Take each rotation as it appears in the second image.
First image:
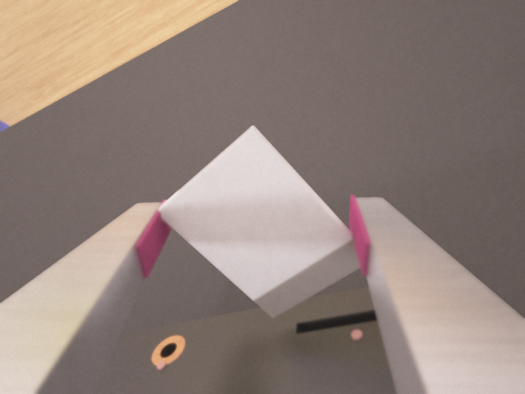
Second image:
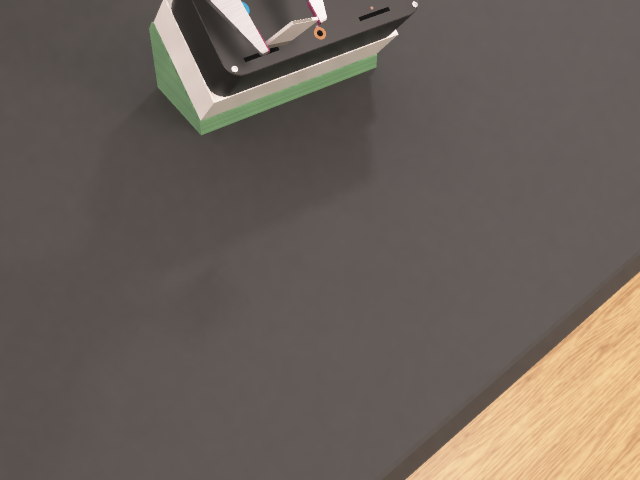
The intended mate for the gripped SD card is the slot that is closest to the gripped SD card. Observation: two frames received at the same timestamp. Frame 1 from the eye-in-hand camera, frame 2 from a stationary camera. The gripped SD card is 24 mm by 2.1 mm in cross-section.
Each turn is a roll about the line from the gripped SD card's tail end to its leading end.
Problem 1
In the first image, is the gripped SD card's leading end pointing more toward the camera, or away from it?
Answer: Away

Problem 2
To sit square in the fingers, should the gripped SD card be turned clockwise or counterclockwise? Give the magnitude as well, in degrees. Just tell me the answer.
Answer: 5° counterclockwise
